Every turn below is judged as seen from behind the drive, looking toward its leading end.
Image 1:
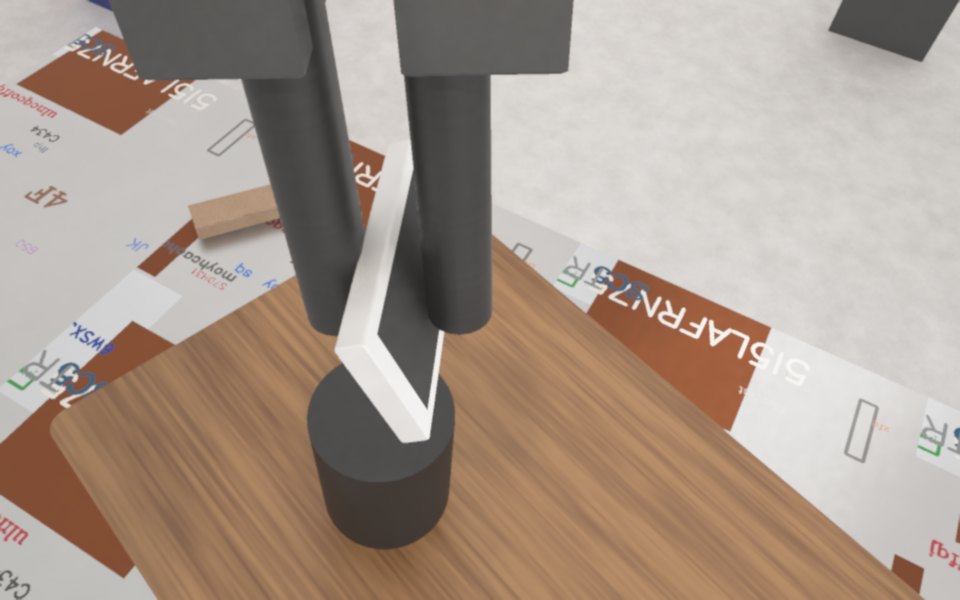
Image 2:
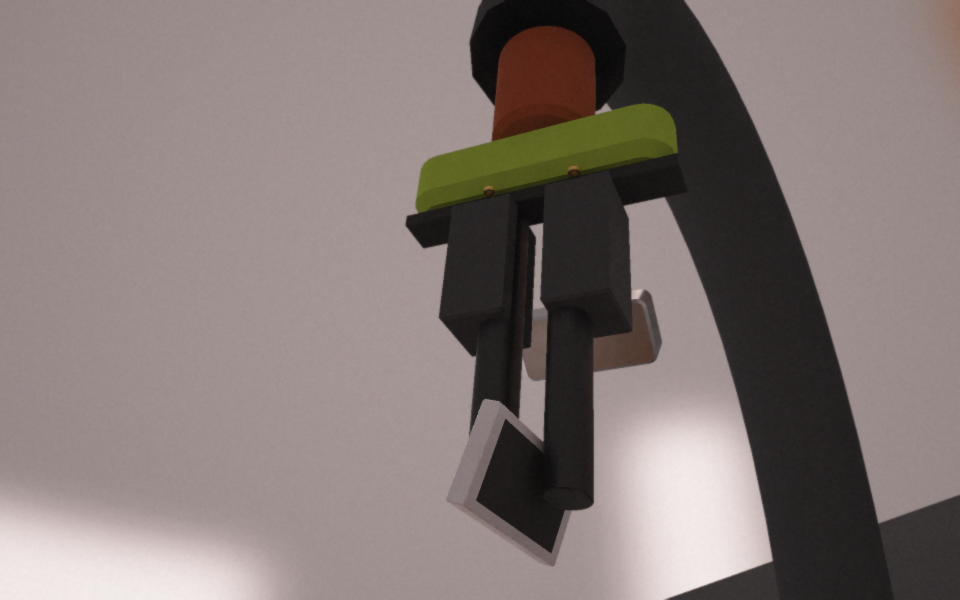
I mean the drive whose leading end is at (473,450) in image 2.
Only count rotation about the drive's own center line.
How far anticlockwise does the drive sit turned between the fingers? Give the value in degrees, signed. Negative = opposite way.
18
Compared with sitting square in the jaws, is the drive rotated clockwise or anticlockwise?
anticlockwise
